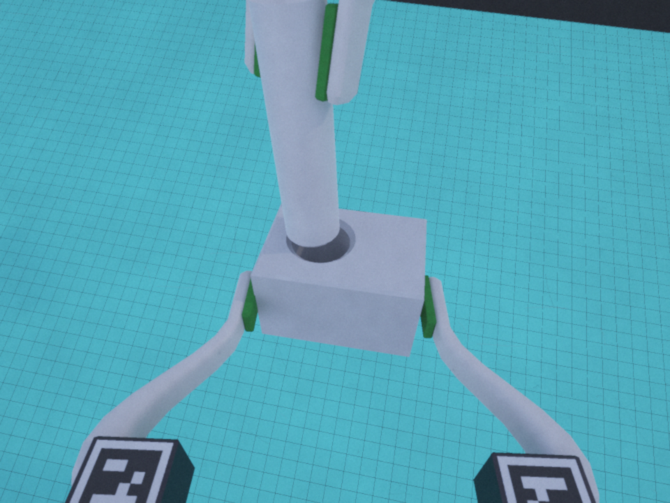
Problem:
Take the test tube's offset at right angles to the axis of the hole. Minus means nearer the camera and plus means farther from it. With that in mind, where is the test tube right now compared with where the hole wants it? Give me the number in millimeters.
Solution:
+2.0 mm

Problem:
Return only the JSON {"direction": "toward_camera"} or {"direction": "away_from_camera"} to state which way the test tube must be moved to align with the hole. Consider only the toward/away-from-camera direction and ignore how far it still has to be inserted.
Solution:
{"direction": "toward_camera"}

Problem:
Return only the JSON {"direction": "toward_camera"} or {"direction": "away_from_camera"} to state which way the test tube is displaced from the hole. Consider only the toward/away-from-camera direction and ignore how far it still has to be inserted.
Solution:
{"direction": "away_from_camera"}

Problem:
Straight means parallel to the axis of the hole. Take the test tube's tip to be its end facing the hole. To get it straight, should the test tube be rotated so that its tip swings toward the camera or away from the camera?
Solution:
Away from the camera

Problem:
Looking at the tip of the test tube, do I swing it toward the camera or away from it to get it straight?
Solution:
Away

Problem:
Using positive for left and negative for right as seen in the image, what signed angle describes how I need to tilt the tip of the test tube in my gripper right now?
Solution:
3°

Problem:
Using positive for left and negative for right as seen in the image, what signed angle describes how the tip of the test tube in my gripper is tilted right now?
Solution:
-3°

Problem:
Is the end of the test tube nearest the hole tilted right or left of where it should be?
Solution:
right

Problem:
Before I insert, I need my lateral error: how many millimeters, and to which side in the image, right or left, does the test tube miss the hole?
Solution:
2.1 mm, left
